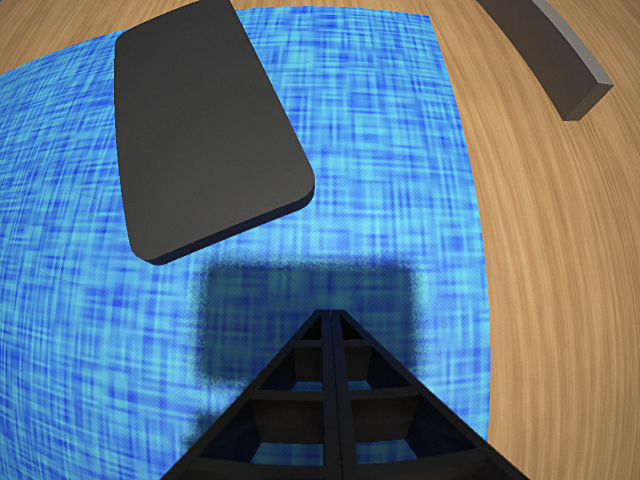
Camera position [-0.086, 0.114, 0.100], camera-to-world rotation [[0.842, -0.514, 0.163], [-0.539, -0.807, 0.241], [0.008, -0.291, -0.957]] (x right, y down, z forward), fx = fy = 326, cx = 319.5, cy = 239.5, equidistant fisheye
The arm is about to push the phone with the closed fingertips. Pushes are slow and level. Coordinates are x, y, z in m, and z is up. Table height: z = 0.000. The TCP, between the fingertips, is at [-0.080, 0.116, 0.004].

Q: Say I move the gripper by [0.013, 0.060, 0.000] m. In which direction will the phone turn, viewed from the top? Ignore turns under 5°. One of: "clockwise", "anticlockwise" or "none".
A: anticlockwise

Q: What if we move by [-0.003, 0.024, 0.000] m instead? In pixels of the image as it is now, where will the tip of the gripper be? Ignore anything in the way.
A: [277, 259]

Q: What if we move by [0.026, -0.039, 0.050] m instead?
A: [584, 395]
